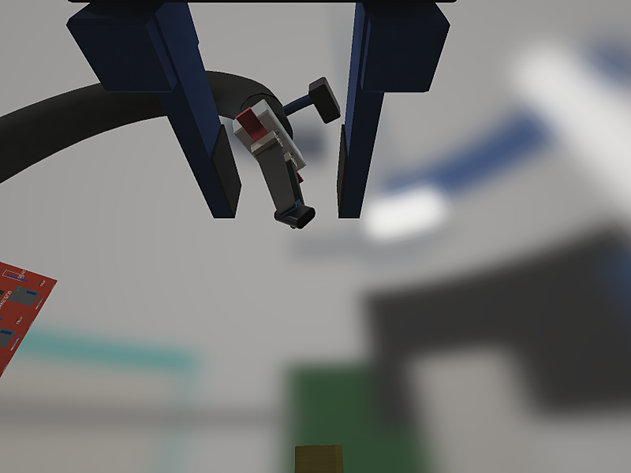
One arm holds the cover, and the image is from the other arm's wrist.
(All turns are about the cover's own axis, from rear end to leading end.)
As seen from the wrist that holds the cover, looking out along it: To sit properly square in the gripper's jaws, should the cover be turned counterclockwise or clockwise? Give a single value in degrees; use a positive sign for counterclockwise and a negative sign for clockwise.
-17
